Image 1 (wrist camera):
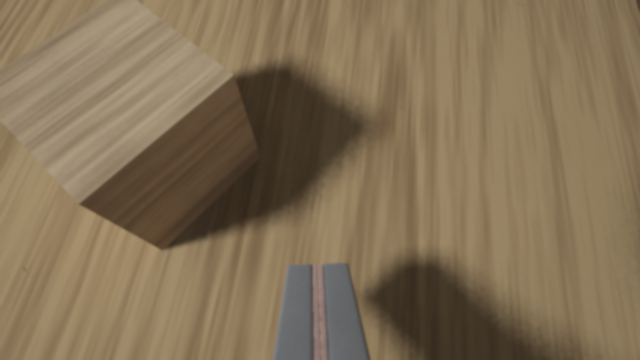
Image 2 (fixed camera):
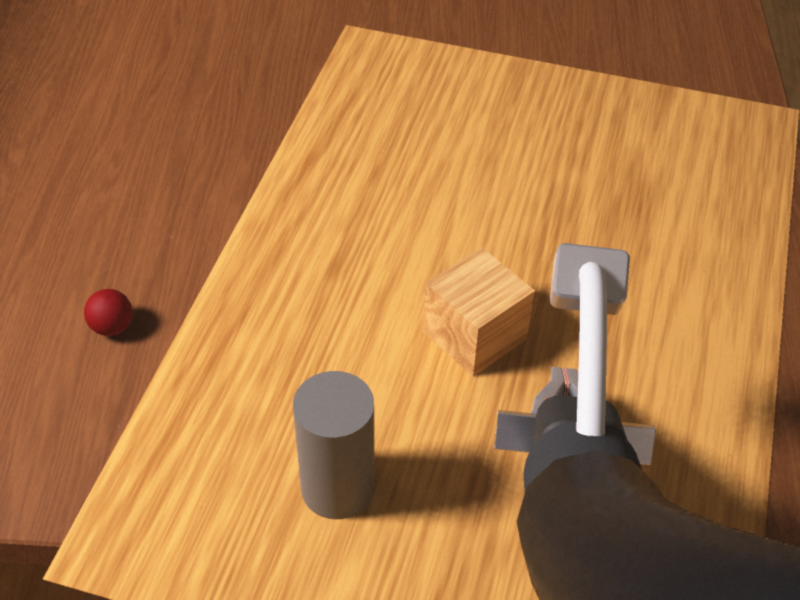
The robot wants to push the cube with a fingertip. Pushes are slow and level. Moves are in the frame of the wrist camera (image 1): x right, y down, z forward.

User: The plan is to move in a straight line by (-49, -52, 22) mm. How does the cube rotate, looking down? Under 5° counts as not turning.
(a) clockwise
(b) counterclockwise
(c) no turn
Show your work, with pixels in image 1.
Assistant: The push goes from (318, 288) to (175, 116).
In image 1, it goes mostly up.
The center of mass is at (143, 129). Projected to the push's height, it's at (138, 123).
The push's line passes right of the center of mass.
Pushing up, right of the center of mass, turns it counterclockwise.
Answer: b
